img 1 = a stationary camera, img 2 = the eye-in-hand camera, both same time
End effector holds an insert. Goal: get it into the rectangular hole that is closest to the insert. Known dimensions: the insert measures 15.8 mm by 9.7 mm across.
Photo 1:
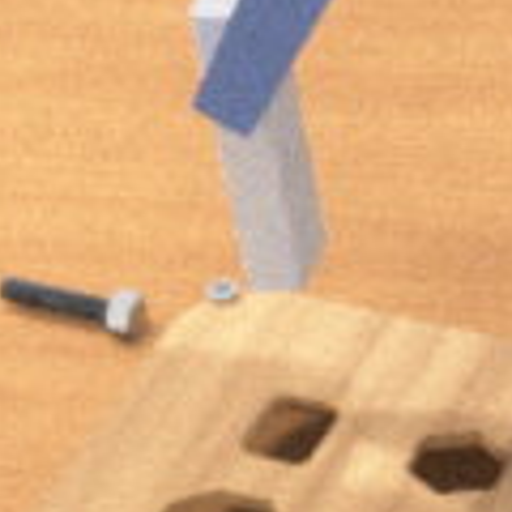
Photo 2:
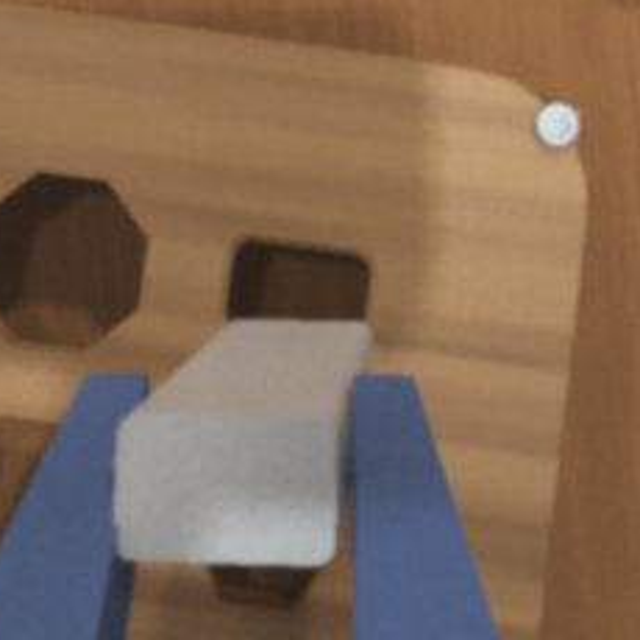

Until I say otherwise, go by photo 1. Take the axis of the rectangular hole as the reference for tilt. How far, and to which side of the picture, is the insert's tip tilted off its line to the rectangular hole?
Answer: 7° to the right

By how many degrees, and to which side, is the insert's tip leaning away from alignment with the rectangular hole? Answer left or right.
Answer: 7 degrees, right

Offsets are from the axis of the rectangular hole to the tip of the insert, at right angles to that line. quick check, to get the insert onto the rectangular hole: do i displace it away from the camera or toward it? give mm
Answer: toward the camera, 1.4 mm

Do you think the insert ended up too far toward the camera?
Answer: No

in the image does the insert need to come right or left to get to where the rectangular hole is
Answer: left

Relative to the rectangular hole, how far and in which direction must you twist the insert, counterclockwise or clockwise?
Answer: Twist it 7° clockwise.

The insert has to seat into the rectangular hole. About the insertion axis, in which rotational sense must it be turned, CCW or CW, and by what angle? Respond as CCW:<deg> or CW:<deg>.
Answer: CW:7
